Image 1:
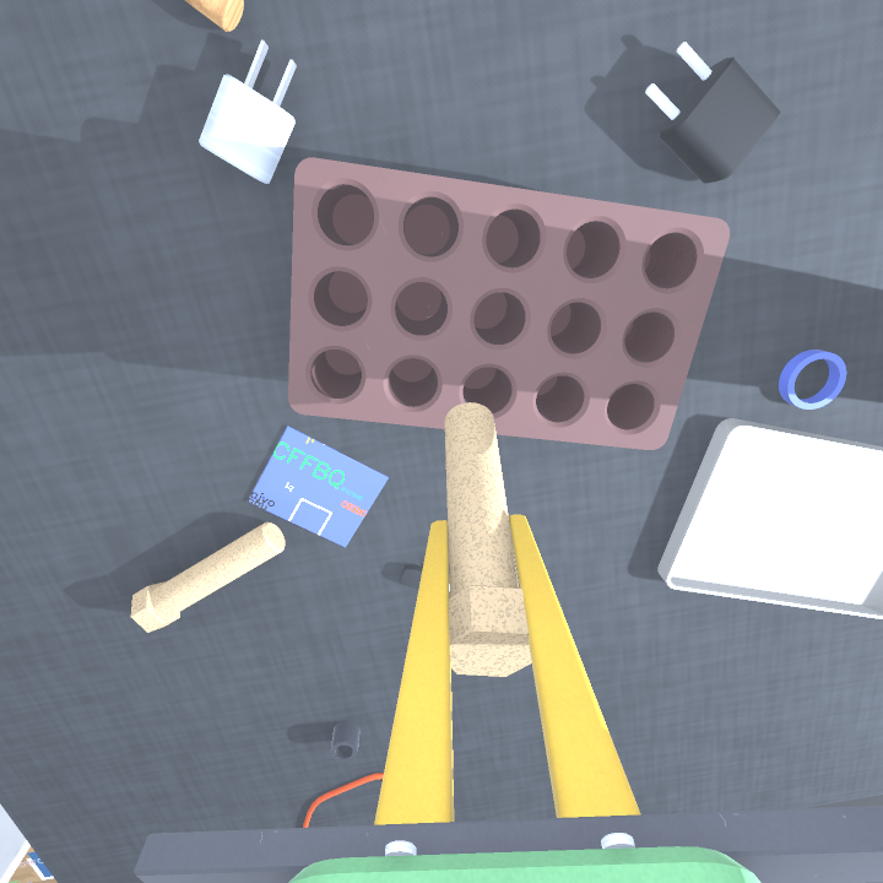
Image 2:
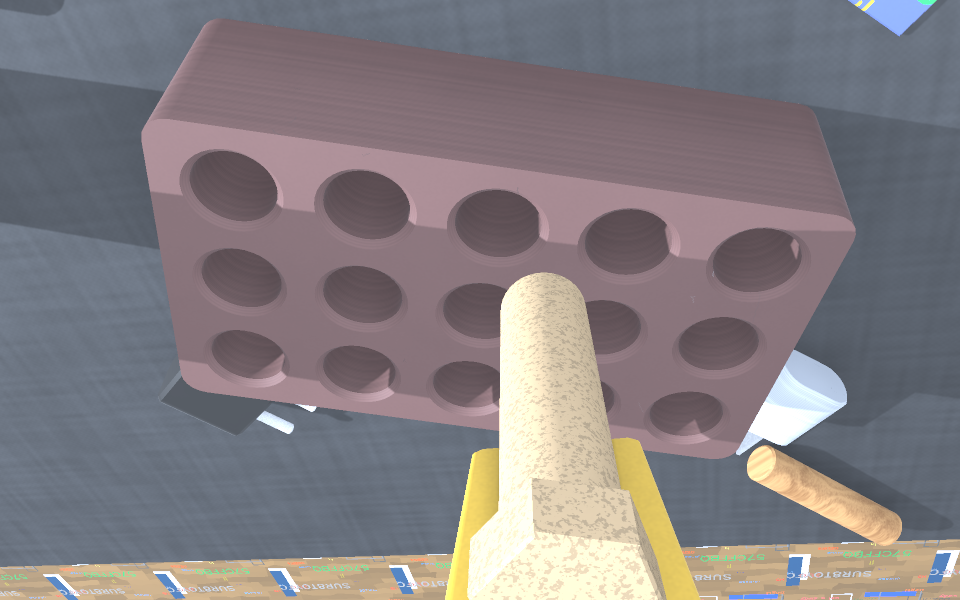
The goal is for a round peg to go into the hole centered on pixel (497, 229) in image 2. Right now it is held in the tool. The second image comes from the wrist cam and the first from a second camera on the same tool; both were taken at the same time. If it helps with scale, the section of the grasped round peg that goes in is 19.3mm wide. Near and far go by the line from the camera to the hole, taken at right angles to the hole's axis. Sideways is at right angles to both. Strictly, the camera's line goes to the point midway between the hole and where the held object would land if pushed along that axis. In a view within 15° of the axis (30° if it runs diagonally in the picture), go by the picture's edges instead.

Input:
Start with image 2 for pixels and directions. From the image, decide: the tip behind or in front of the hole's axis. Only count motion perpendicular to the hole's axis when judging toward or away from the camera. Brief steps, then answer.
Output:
Image 2: tip at [542, 309], hole at [497, 229]
Image 1: tip at [469, 420], hole at [488, 392]
Let g be the gap along the axis, d the offset away from image 2's camera, and s the offset to the right in image 2
s ≈ 11.9 mm
In image 2 it looks 17.2 mm out along the axis: 0.65 g + 0.76 d - 0.03 s = 17.2
In image 1 it looks 5.9 mm out along the axis: 0.31 g - 0.82 d - 0.47 s = 5.9
Solving: g = 30.1 mm, d = -2.6 mm
Answer: in front
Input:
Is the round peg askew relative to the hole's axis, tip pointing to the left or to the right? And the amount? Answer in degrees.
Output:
left, 2°
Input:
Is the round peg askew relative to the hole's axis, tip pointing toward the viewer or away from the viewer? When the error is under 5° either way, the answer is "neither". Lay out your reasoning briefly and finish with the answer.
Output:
If it were straight, the round peg would be seen about 45° from end-on
It's seen about 25° from end-on
Its tail end leans 45 - 25 = 20° toward the viewer, so its tip points away from the viewer
Answer: away
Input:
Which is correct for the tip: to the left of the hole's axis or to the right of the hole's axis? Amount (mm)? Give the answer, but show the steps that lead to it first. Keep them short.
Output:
Tip at [542, 309], hole at [497, 229]
Gap along the axis ≈ 30.2 mm
Pushed straight in, it lands at [545, 224]
Its miss has a component of 47.2 px to the right
Scale that way ≈ 3.95 px/mm
Offset = 47.2 / 3.95 = 11.9 mm
Answer: right, 11.9 mm
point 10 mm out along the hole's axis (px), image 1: [491, 398]
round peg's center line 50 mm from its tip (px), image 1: [478, 518]
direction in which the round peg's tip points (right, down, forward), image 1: [-0.01, -0.65, 0.76]
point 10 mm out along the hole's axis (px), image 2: [495, 255]
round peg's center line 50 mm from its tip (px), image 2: [553, 429]
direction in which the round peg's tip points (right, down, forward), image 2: [0.02, -0.42, 0.91]
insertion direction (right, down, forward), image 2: [0.07, -0.70, 0.71]
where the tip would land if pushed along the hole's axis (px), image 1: [461, 398]
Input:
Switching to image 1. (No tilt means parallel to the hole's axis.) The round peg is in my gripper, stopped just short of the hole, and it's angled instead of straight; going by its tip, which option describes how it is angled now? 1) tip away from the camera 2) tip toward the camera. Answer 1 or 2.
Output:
2
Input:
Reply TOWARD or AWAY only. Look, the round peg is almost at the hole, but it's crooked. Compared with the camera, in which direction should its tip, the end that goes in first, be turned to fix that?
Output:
AWAY
